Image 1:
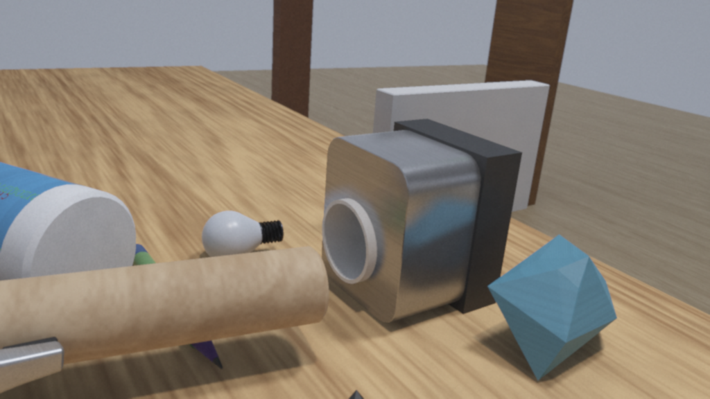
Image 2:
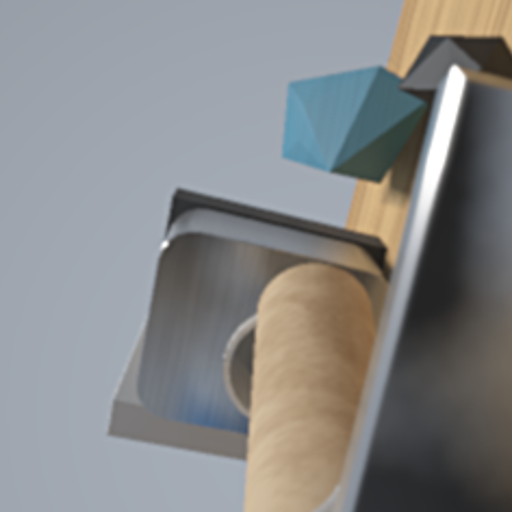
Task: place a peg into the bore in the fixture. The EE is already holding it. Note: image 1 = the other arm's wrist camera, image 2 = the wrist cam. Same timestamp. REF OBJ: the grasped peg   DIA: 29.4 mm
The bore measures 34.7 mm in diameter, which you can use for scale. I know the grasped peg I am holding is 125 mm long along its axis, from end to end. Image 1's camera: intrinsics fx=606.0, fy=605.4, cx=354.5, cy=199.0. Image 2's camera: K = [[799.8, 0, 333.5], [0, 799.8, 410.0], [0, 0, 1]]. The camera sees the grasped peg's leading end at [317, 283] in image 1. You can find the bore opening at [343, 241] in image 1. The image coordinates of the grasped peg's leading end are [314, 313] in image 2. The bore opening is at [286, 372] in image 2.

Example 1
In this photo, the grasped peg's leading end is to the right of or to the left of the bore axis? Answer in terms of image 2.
Right

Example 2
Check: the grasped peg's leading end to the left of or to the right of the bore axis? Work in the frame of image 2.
Right

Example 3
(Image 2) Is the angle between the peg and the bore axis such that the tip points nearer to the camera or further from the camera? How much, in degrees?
10.6° nearer

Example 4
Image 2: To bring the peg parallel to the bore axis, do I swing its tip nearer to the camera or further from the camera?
Further

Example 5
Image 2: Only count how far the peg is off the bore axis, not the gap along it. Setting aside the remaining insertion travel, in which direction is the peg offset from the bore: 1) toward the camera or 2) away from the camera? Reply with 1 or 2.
1

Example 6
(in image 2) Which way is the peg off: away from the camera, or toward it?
toward

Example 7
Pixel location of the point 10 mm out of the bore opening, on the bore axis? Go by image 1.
[324, 245]

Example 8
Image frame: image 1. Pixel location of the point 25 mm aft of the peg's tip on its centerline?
[253, 292]

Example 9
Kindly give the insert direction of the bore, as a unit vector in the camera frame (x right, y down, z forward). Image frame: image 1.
[0.83, -0.14, 0.54]

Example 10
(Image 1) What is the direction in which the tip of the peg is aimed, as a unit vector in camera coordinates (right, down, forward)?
[0.92, -0.08, 0.38]

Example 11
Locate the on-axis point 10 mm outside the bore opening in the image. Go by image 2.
[287, 383]

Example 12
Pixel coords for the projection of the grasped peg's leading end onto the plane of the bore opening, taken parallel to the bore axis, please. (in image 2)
[307, 284]

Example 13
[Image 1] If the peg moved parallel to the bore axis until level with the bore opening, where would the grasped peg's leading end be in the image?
[380, 267]
